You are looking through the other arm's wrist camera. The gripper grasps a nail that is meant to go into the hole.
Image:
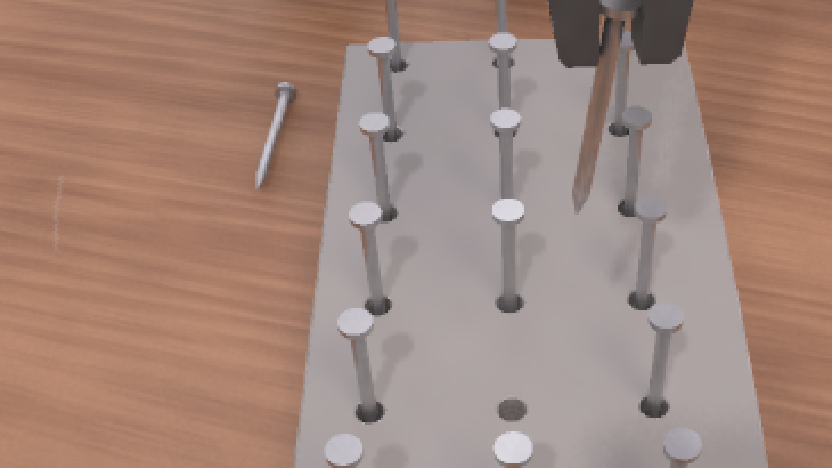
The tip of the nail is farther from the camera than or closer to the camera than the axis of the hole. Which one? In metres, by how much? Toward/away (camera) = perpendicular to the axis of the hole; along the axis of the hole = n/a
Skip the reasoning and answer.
closer, 0.0012 m

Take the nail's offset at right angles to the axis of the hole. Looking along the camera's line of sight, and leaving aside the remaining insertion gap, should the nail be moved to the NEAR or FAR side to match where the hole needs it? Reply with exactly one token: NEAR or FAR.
FAR

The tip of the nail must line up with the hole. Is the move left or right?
left

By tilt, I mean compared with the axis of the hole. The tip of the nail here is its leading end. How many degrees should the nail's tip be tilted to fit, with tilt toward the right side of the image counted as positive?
7.2°

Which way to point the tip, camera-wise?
Away from the camera.

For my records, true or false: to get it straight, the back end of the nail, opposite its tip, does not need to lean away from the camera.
True
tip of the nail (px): [576, 214]
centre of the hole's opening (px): [511, 408]
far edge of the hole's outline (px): [512, 397]
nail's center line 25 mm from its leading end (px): [614, 24]
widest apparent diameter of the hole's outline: 29 px
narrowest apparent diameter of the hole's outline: 23 px
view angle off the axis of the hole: 36.6°
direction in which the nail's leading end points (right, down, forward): [-0.06, 0.70, 0.71]
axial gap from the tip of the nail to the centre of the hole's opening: 0.0378 m
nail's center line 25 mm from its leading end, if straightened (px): [582, 28]
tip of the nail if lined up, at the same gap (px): [508, 205]
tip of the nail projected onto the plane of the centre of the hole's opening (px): [567, 417]
